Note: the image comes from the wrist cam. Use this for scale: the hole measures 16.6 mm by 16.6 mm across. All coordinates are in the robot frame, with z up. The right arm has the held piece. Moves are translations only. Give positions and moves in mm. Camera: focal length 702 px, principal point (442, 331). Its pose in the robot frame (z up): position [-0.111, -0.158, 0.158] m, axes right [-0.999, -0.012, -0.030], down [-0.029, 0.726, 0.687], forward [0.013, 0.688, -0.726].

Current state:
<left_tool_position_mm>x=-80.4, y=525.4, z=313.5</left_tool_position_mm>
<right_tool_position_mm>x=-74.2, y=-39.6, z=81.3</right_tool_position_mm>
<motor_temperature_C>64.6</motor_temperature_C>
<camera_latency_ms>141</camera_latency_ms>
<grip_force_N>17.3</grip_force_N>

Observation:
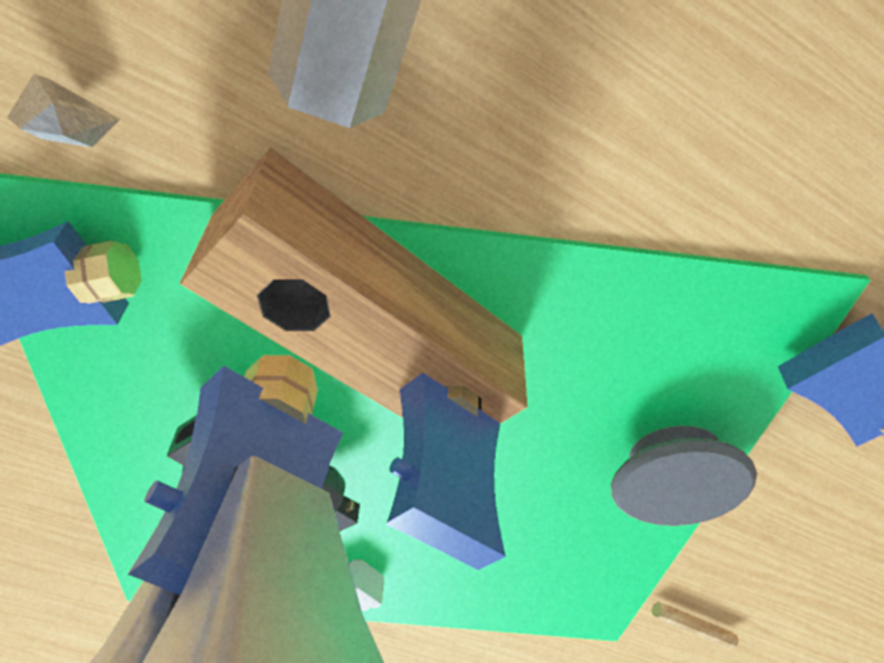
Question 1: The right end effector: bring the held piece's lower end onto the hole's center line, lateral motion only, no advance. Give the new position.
x=-72.9, y=-41.4, z=81.3
